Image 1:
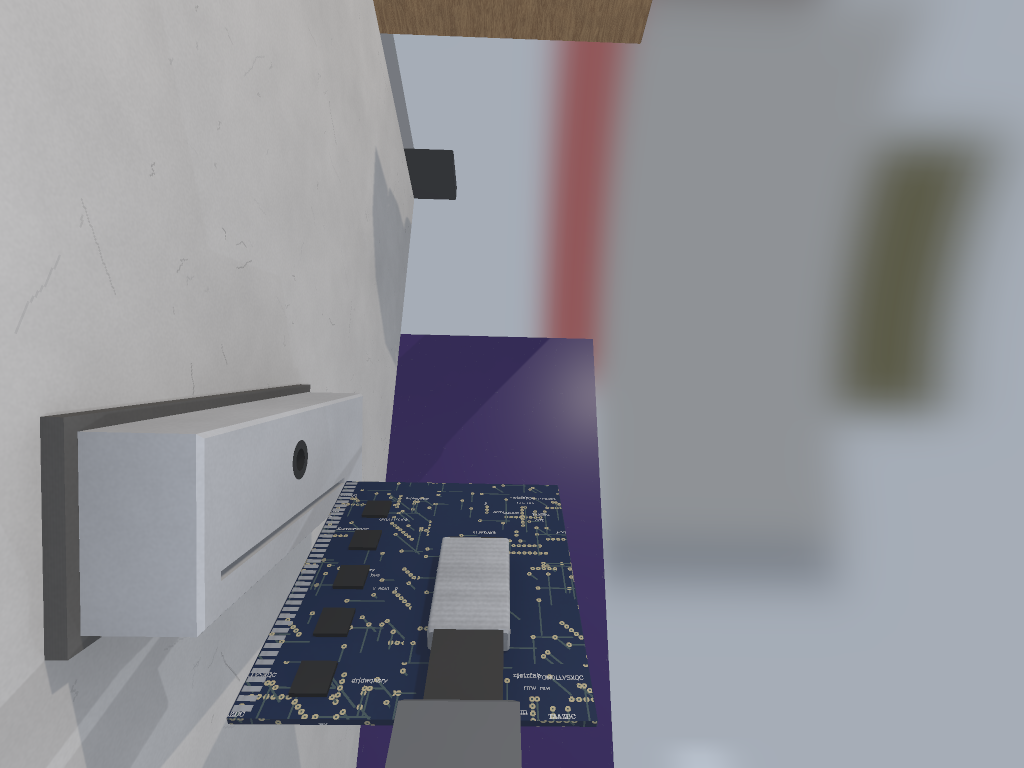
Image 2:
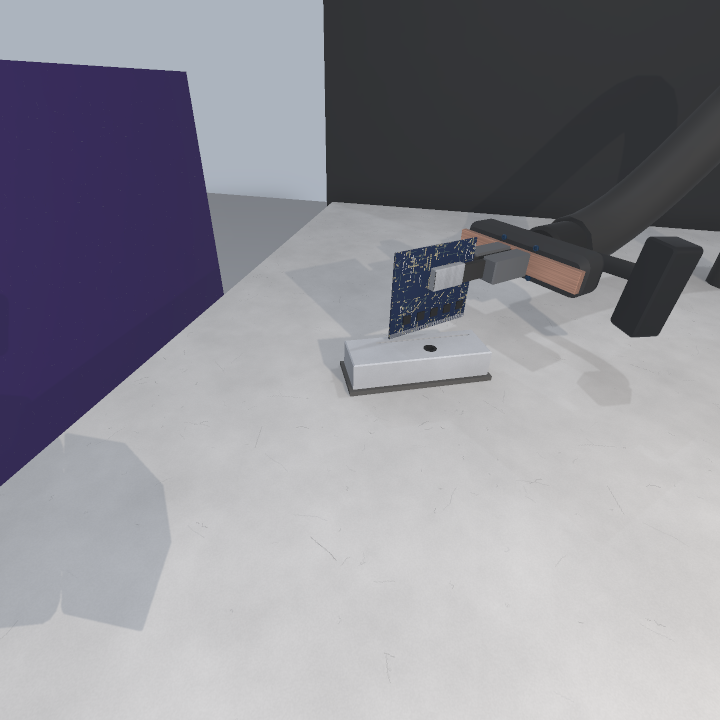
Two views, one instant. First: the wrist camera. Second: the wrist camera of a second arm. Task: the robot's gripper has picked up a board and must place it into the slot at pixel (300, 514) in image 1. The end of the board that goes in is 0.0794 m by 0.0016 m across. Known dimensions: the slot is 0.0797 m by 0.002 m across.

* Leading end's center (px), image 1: [302, 569]
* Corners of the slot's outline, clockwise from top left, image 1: [224, 568], [343, 478], [343, 484], [224, 578]
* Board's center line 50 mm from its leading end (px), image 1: [496, 572]
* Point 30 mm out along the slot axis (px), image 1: [411, 516]
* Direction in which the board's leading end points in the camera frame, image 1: [-1.00, -0.02, -0.02]
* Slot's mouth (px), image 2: [423, 338]
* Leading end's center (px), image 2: [427, 327]
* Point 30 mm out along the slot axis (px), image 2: [428, 305]
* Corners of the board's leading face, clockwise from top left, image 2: [389, 338], [460, 316], [461, 317], [391, 338]
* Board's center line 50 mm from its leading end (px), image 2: [435, 269]
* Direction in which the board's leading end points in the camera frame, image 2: [-0.03, 0.83, 0.55]
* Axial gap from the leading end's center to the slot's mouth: 3 mm
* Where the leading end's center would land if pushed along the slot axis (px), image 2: [426, 330]
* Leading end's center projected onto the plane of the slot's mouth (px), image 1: [289, 569]
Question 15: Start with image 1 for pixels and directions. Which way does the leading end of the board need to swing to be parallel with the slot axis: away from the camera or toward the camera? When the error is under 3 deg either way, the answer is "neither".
neither
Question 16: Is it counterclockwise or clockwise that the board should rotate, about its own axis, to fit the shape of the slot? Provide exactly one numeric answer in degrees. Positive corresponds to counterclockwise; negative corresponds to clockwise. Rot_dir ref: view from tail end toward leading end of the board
-20
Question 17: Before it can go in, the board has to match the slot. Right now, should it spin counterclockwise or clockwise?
clockwise
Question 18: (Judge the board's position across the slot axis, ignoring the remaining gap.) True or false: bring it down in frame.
False
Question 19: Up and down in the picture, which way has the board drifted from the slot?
Down
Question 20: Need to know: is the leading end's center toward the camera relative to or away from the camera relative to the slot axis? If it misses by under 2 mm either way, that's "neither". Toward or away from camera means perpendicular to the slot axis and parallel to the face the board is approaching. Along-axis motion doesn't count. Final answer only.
Toward
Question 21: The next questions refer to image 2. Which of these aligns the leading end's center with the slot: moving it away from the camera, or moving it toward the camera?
Toward
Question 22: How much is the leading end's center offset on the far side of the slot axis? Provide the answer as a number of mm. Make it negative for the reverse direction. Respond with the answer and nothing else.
14
